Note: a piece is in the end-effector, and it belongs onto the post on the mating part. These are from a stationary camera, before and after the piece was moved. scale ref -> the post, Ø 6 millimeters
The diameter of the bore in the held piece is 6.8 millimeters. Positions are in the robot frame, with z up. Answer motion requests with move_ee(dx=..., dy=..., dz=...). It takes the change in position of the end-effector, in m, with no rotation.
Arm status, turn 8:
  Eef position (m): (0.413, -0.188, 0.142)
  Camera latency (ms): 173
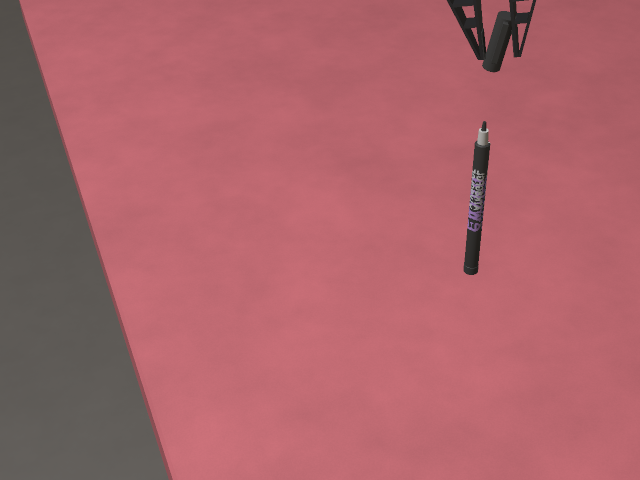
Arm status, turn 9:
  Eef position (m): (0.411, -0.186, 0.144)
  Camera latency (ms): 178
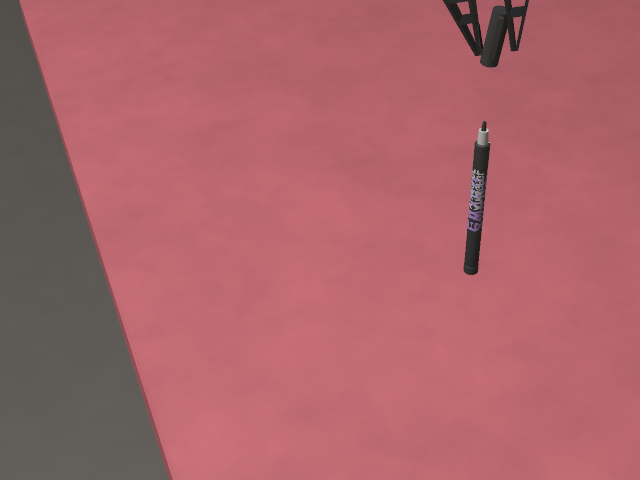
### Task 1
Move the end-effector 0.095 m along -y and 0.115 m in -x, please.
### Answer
move_ee(dx=-0.115, dy=-0.095, dz=0.000)

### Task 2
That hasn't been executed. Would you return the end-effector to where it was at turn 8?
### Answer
move_ee(dx=0.002, dy=-0.002, dz=-0.002)
